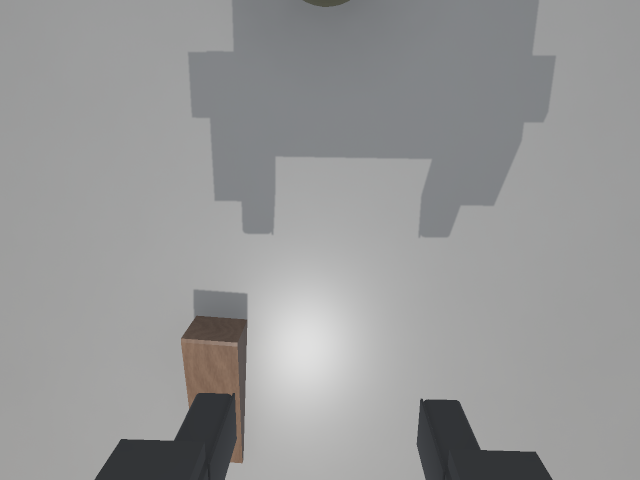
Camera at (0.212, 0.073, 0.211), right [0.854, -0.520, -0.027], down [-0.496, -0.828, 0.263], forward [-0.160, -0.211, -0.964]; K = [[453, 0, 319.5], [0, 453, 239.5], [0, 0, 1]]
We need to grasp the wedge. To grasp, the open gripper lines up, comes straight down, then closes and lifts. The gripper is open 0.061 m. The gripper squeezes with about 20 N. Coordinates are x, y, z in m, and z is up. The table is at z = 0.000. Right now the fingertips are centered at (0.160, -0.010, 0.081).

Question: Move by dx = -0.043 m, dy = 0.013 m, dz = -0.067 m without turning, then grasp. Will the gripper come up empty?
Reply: No.

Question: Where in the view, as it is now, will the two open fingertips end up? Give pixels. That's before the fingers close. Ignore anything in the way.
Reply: (176, 347) and (301, 350)

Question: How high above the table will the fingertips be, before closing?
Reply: 0.014 m

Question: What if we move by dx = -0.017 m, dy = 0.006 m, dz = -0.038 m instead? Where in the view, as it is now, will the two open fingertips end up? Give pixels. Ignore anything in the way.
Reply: (213, 365) and (359, 369)

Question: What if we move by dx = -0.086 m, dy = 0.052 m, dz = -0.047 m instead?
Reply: (32, 345) and (168, 349)

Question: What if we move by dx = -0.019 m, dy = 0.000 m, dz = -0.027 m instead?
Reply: (211, 393) and (364, 398)

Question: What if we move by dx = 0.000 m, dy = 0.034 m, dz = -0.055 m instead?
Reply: (218, 277) and (357, 280)
